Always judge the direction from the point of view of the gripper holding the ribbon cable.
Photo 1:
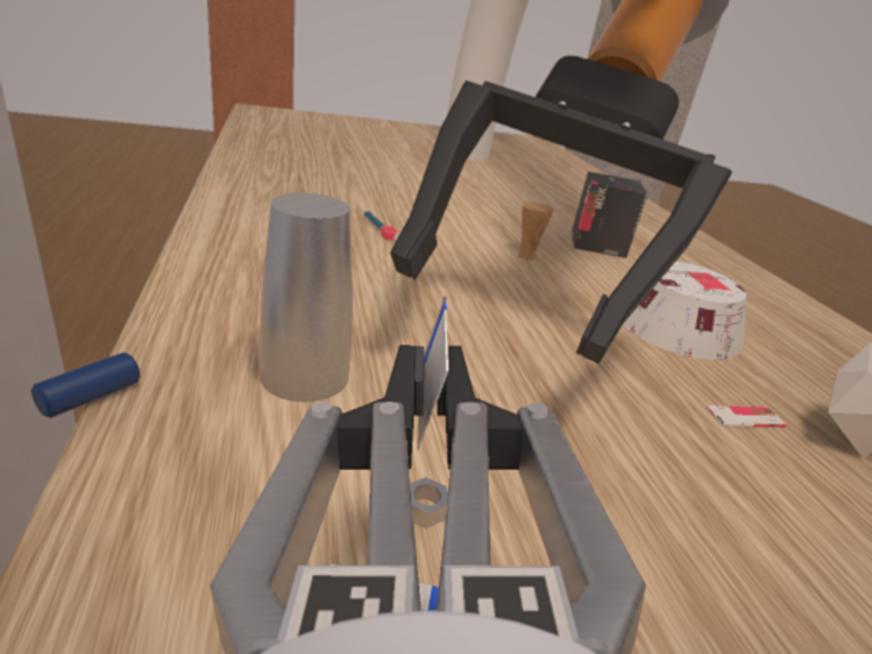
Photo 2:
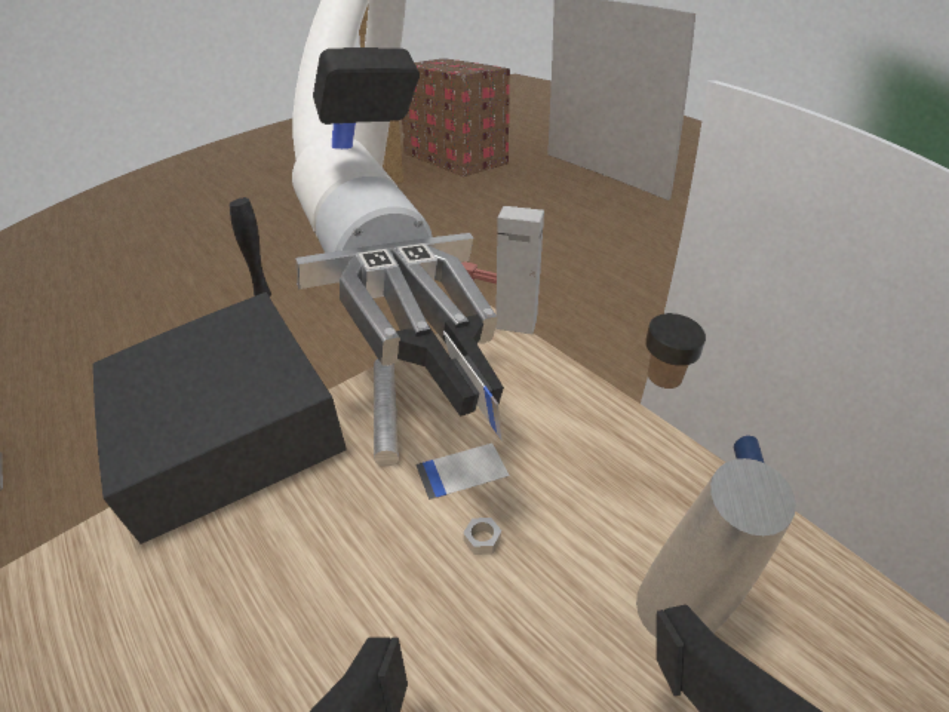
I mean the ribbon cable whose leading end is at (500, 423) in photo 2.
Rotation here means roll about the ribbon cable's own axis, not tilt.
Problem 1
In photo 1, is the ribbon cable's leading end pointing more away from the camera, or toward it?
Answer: Away

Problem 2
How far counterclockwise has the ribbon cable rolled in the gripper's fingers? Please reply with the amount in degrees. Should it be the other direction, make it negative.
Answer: -16.9

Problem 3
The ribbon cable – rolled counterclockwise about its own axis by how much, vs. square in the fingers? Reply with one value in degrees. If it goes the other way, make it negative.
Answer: -16.9

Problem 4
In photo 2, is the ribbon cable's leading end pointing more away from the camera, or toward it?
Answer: Toward
